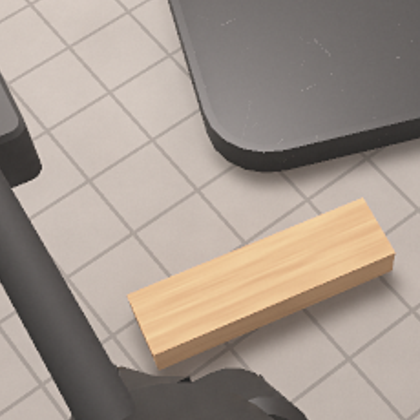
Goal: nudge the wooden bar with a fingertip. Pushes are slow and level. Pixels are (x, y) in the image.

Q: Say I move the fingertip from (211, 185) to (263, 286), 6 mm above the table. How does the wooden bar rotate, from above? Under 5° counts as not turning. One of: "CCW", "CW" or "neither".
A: neither
